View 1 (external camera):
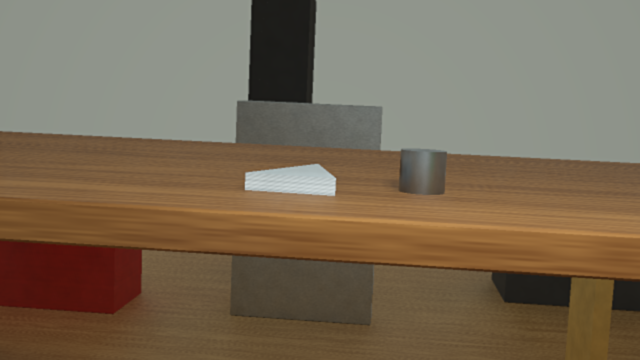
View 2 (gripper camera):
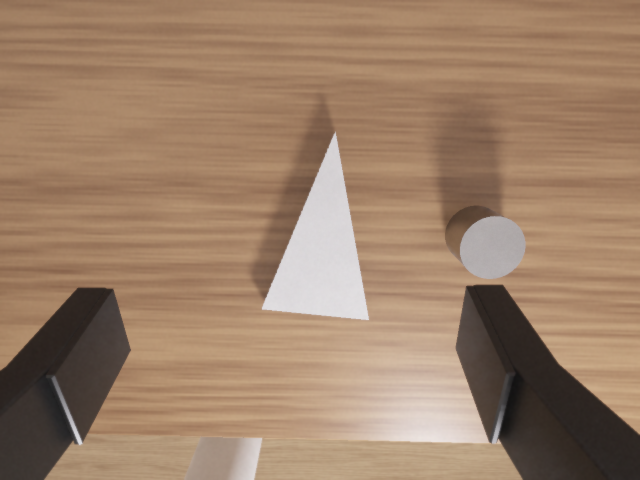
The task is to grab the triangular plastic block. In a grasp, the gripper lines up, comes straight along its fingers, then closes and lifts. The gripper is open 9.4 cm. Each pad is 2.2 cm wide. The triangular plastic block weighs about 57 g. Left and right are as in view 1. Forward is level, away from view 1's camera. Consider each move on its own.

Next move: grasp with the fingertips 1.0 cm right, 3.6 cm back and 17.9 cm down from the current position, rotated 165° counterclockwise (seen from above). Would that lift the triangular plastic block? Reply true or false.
true

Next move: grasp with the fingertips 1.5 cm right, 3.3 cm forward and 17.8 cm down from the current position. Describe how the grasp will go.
It's held firmly, and lifts cleanly.

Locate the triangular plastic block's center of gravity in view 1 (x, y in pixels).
(300, 179)

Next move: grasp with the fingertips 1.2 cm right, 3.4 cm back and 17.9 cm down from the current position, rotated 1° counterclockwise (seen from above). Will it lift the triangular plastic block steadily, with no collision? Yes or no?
Yes

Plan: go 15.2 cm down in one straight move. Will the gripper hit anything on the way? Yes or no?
No

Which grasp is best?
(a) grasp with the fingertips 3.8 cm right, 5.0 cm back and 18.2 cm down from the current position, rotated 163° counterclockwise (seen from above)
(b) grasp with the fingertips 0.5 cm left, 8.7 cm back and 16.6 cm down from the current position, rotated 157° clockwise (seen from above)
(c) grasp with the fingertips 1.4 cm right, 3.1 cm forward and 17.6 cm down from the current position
(c)

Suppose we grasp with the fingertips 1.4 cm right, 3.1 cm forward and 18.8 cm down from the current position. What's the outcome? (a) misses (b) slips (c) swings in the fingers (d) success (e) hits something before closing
e

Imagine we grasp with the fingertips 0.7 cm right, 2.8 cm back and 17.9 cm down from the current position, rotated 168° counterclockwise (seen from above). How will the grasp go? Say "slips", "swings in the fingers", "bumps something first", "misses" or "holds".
holds
